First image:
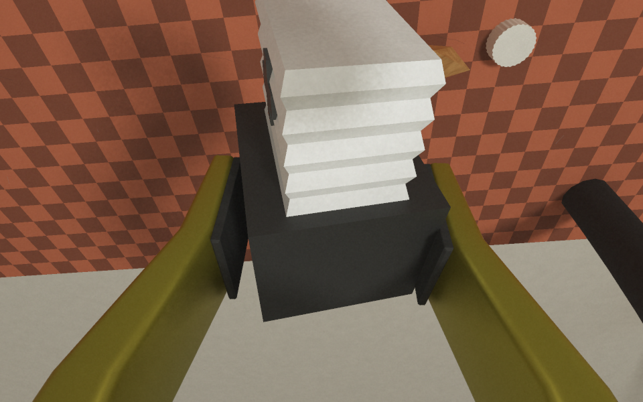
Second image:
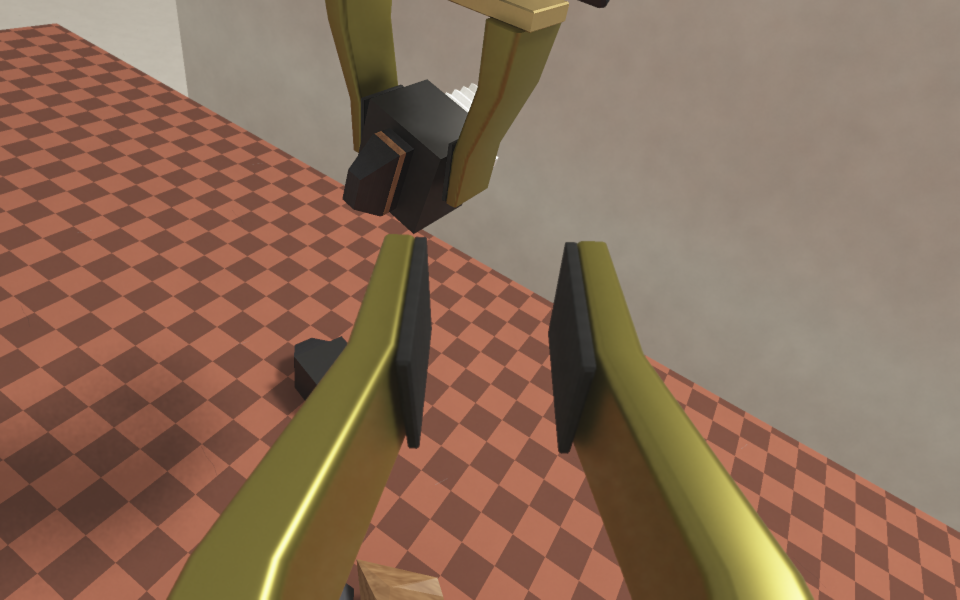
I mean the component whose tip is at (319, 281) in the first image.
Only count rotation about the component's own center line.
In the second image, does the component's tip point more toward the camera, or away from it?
Toward
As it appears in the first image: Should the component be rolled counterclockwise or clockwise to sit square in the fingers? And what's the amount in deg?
14° clockwise
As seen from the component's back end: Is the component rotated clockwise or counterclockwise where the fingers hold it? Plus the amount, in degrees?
14° counterclockwise
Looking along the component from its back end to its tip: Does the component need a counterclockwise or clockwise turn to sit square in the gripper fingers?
Clockwise
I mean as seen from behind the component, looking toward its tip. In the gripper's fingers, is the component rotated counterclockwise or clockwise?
Counterclockwise
